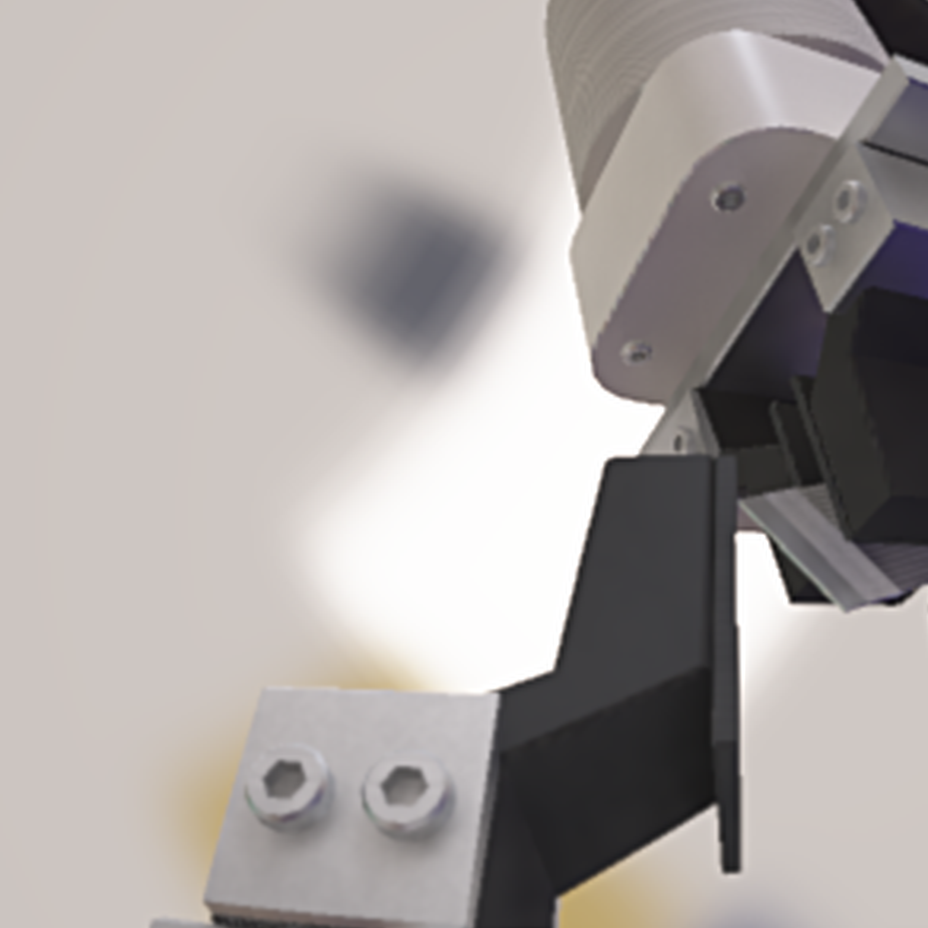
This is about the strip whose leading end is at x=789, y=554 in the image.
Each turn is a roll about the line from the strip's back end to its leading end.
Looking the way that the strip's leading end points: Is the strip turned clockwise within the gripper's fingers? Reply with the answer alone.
Yes
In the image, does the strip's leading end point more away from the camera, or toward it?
Toward
